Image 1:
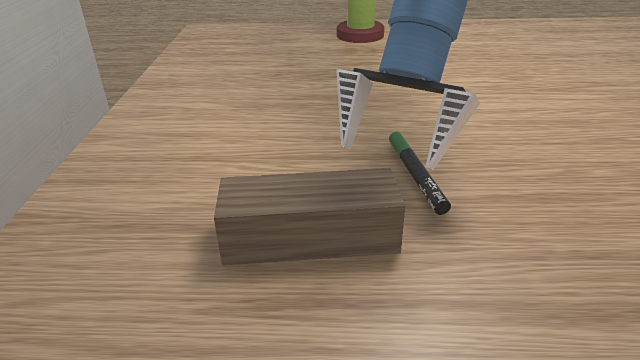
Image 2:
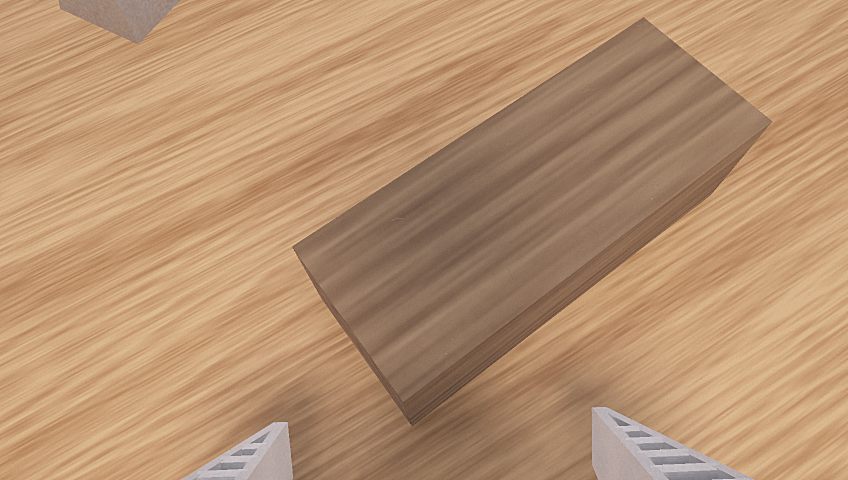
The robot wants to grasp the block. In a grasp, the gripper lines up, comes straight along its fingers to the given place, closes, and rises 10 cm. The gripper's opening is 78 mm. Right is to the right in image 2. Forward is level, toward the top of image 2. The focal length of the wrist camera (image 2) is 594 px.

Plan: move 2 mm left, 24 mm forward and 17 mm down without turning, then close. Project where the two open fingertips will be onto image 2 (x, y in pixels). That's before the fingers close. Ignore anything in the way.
(306, 371) and (563, 358)

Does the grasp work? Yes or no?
No

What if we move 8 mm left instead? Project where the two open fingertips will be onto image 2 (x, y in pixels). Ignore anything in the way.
(261, 450) and (562, 436)

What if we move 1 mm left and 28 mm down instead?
(310, 459) and (568, 447)
